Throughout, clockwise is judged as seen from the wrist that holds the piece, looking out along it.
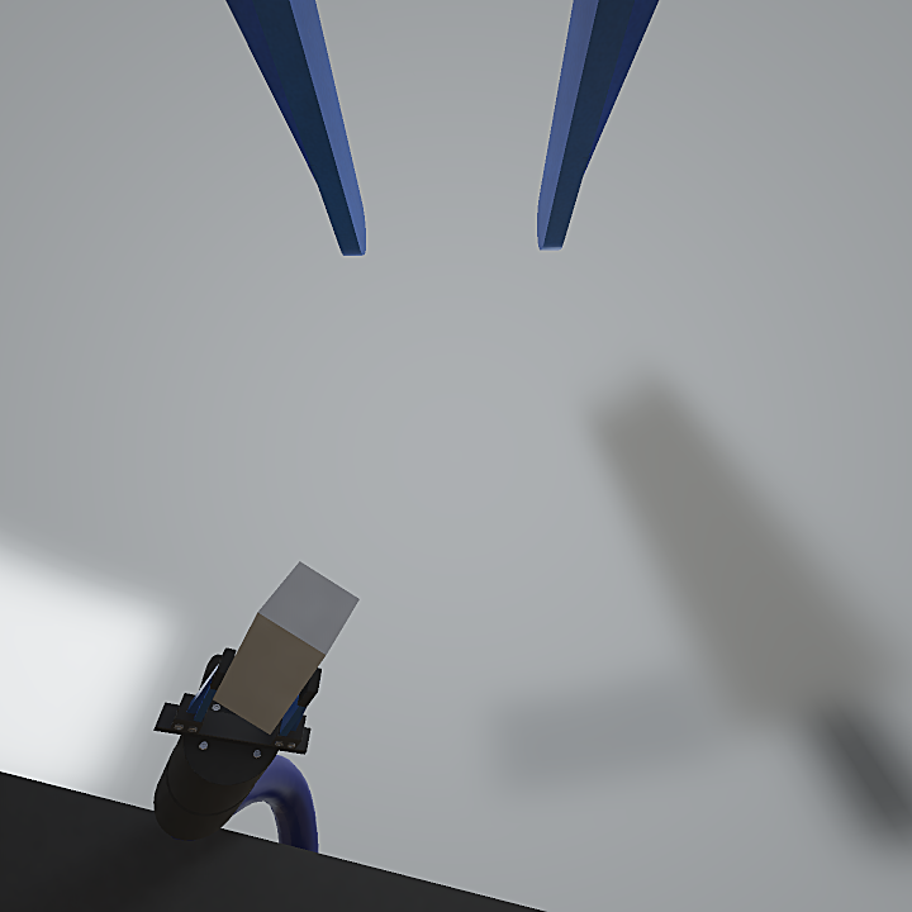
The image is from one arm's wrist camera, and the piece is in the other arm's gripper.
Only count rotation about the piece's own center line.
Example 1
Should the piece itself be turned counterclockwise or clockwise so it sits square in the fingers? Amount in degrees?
clockwise, 20°
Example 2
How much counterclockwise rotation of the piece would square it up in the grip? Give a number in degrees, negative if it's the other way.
-20
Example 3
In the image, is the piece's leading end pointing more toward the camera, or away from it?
toward
